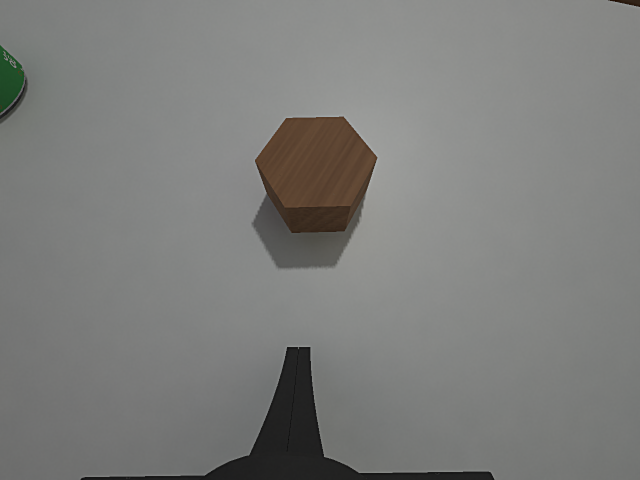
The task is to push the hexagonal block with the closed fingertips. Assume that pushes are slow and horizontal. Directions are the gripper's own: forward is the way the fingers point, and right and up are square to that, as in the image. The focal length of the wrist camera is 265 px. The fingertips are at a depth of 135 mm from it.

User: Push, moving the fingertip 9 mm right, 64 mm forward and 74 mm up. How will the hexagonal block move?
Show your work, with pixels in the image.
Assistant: The push goes from (299, 355) to (316, 188).
In the image, it goes mostly up.
The center of mass is at (316, 177). Projected to the push's height, it's at (316, 182).
The push's line passes through the center of mass.
Pushing up, through the center of mass, slides it with almost no turn.
Answer: It slides along with almost no turn.

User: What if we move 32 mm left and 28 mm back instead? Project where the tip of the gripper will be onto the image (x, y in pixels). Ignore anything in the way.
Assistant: (216, 408)
